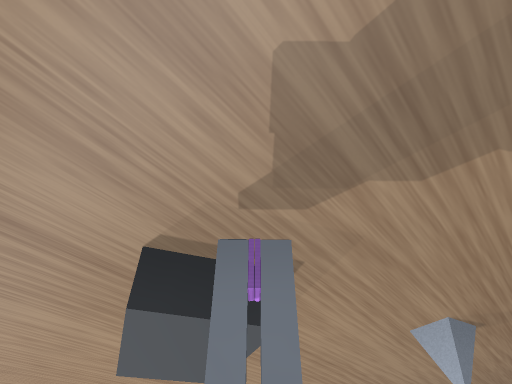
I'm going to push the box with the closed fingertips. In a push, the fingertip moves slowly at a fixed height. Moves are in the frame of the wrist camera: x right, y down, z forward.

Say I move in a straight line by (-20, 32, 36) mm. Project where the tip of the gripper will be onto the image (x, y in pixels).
(212, 299)

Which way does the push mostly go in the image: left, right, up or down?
down

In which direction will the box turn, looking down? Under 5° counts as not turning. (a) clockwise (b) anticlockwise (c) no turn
c
